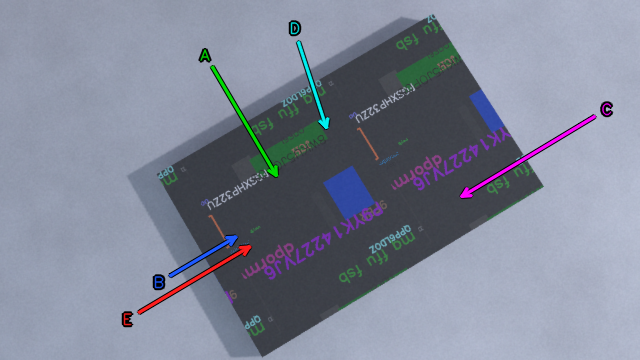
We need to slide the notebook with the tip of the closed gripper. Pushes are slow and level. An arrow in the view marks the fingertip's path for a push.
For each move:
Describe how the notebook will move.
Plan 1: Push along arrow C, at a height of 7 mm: It slides, and turns clockwise by about 10° (seen from above).
